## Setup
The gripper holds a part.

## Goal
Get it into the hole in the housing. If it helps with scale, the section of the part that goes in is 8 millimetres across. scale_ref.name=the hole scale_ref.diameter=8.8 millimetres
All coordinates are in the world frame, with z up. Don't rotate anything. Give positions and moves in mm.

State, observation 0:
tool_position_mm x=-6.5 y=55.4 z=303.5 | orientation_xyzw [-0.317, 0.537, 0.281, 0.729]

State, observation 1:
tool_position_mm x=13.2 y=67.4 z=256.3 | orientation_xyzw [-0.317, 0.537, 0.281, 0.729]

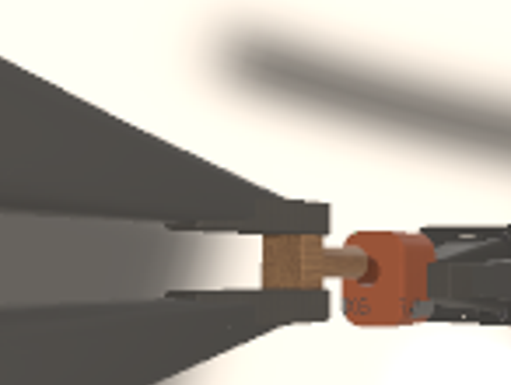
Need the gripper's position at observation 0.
x=-6.5 y=55.4 z=303.5

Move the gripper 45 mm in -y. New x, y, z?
x=13.2 y=22.4 z=256.3
